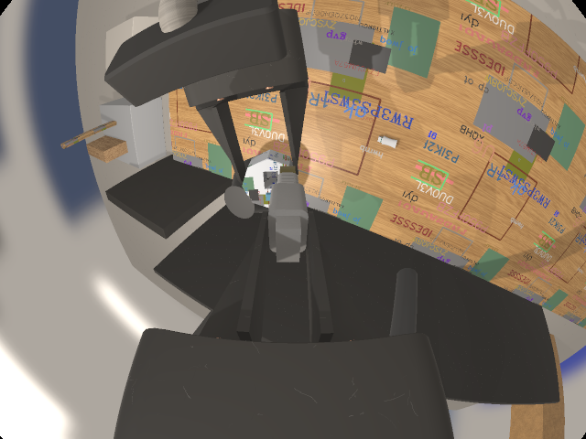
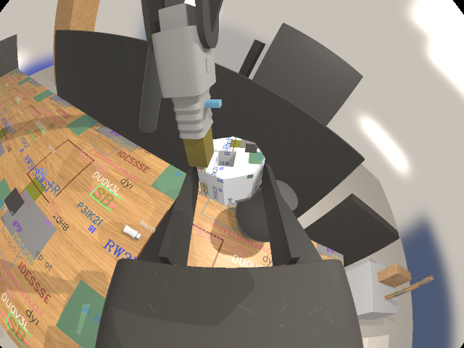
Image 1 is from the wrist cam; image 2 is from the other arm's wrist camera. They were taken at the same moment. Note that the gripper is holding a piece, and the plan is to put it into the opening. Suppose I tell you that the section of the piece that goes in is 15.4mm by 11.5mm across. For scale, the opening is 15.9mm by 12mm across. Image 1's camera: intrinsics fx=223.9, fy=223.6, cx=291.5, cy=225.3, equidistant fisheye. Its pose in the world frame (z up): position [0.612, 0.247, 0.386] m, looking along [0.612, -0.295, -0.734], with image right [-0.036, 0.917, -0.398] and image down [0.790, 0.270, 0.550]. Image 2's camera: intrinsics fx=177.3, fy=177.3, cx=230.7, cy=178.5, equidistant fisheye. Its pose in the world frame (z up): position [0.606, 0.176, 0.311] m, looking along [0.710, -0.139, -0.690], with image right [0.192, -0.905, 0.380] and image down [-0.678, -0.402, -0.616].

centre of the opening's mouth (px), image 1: (271, 180)
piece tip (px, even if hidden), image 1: (287, 174)
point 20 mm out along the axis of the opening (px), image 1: (268, 192)
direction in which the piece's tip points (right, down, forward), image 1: [-0.02, -0.60, 0.80]
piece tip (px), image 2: (202, 159)
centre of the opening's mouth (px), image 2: (225, 158)
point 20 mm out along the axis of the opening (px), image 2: (224, 130)
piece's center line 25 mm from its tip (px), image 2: (196, 122)
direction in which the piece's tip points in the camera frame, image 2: [0.03, 0.71, 0.70]
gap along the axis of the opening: 2.1 mm
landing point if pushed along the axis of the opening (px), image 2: (202, 162)
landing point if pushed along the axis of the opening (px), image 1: (287, 173)

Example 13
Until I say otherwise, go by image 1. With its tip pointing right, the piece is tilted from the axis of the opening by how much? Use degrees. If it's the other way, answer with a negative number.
-1

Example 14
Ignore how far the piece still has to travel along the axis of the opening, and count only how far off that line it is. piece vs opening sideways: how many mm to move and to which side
12.5 mm, left

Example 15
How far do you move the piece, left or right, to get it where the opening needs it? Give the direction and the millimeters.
12.5 mm left

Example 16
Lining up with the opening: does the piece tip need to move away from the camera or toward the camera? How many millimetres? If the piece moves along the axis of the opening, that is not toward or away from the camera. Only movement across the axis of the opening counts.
7.6 mm away

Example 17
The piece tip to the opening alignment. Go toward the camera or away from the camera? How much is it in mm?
7.6 mm away

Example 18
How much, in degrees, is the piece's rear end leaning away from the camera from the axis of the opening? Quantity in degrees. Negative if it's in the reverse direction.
-1
